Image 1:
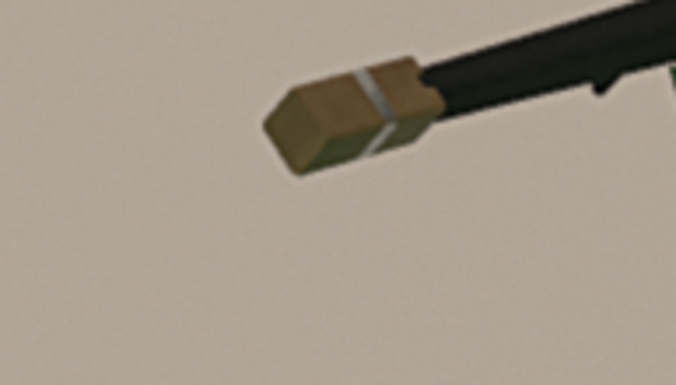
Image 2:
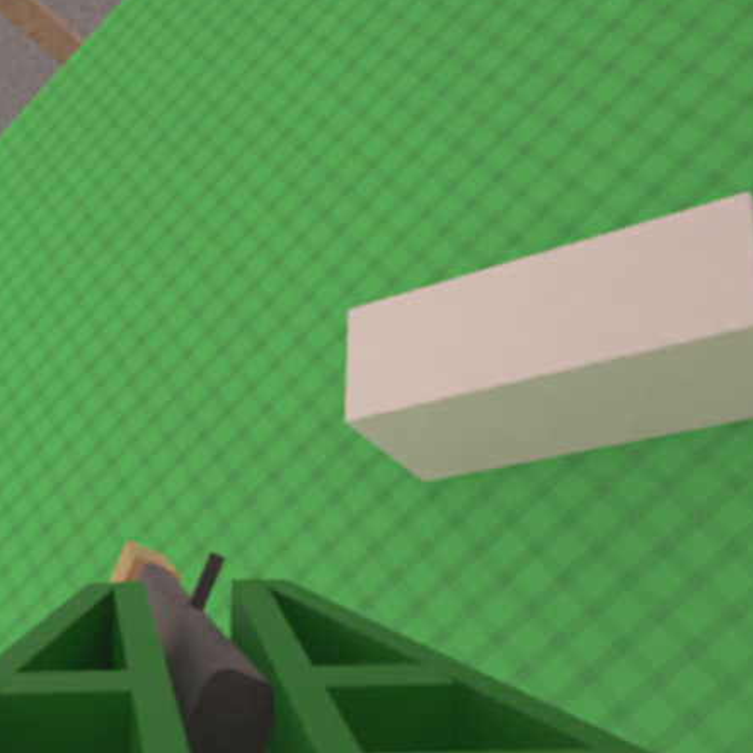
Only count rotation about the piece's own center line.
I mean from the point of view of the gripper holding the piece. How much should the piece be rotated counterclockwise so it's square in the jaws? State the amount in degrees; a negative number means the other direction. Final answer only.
25
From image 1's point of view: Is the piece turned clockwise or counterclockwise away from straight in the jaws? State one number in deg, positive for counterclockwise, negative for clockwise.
25
